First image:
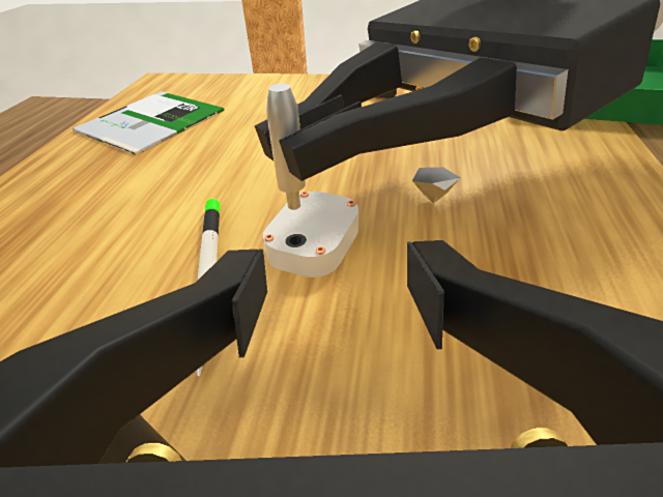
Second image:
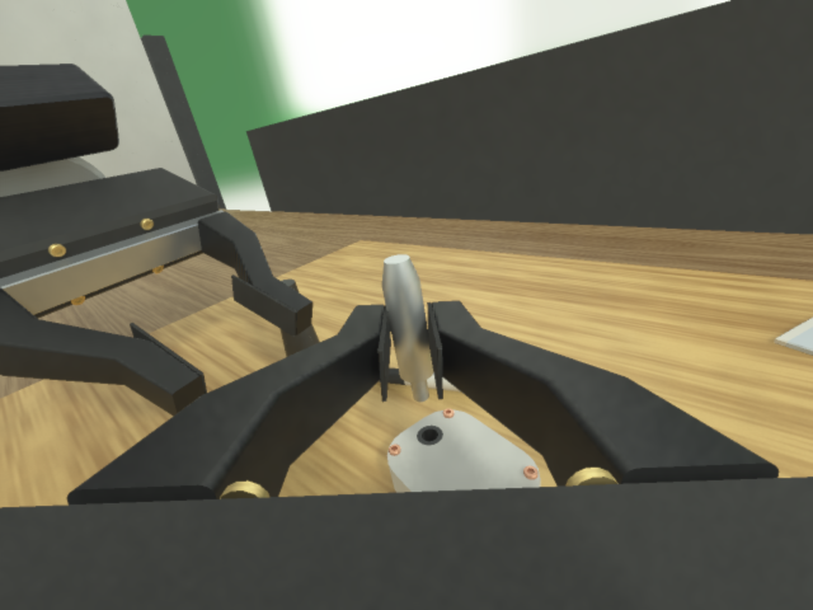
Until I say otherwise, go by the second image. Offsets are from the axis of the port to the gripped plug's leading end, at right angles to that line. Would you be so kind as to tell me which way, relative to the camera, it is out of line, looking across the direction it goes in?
Toward the camera
